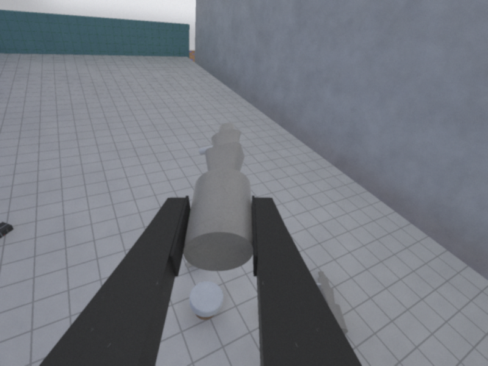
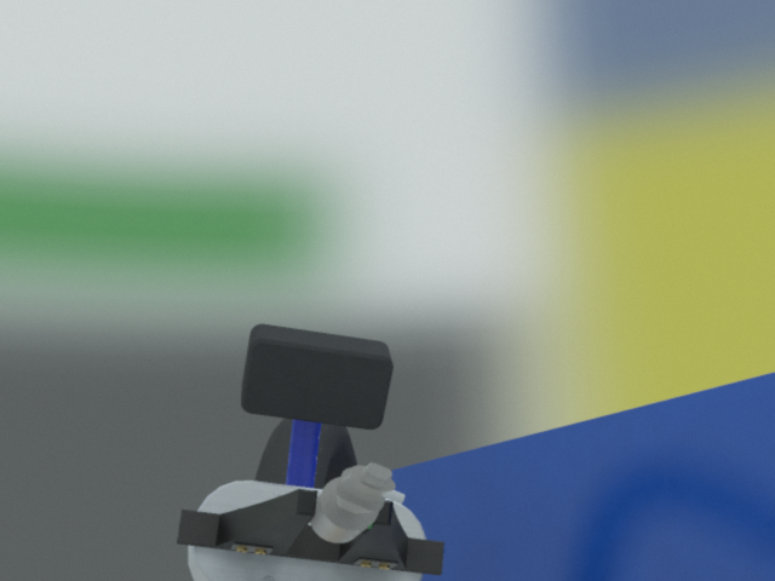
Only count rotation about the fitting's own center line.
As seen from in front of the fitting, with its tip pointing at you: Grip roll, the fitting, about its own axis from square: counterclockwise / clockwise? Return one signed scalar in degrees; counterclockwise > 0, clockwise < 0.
-15

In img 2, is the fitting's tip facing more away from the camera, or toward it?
toward
